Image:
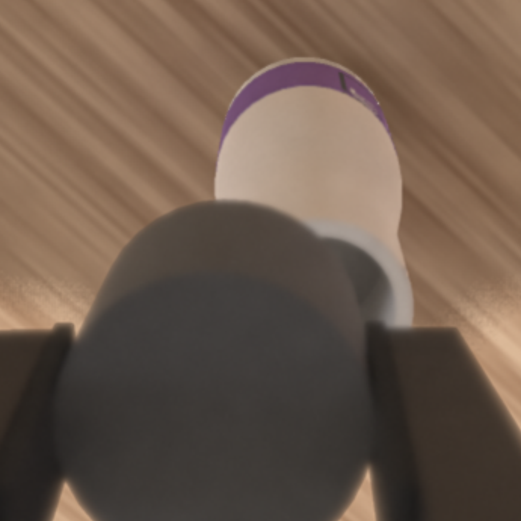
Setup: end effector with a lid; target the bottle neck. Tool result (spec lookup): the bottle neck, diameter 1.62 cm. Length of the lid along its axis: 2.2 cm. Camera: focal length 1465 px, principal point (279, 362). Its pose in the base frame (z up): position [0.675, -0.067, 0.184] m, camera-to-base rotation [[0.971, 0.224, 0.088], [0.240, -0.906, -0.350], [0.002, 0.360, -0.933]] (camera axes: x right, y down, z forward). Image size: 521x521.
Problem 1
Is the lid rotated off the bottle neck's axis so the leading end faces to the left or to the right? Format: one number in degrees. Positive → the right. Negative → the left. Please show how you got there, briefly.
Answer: Leading end at (228, 327)
20 mm back along its center line: (215, 415)
If it were straight, that would be at (218, 432)
The difference has a component of 3.5 px to the left
At about 15.49 px/mm, that's 3.5 / 15.49 = 0.2 mm
Its rear end leans asin(0.2 / 20) = 1° that way, so its leading end points to the right
=> 1
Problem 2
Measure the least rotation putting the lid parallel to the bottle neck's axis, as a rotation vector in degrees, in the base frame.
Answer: [3, 1, 0]
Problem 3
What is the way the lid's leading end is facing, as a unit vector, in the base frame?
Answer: [0.02, -0.05, -1.00]
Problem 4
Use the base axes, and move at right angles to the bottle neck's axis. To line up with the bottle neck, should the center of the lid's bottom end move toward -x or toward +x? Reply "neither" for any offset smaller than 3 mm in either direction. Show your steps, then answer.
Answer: Move to the right ≈ 7.2 mm, along [0.97, 0.24, 0.00]
Move away from the viewer ≈ 2.3 mm, along [0.24, -0.97, 0.00]
x: 7.2 × 0.97 + 2.3 × 0.24 = 7.5 mm
=> +x
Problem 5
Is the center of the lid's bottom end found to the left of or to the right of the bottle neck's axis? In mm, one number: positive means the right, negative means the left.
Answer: -7.2
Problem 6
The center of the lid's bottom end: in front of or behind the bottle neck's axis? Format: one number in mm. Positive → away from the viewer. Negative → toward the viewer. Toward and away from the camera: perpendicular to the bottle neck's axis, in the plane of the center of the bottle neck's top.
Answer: -2.3
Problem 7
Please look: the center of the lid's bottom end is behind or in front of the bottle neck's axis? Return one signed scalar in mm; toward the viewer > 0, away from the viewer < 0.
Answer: 2.3
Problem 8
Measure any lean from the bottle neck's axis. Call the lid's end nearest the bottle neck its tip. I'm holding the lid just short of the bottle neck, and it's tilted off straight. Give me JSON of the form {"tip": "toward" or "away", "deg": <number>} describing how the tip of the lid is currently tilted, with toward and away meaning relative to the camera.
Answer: {"tip": "away", "deg": 3}
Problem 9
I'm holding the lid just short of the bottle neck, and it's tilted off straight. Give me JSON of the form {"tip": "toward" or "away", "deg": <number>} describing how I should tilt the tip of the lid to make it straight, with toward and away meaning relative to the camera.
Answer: {"tip": "toward", "deg": 3}
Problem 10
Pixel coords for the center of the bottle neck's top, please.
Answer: (318, 311)
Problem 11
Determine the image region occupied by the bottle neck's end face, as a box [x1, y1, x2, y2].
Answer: [223, 219, 412, 398]
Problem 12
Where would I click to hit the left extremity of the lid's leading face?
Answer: (98, 326)
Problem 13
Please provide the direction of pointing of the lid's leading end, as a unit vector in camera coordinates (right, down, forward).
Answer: [0.01, -0.30, 0.95]
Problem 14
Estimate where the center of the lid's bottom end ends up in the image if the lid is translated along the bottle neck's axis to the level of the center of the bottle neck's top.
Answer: (232, 285)
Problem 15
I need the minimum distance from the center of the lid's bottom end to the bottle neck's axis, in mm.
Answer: 7.6 mm
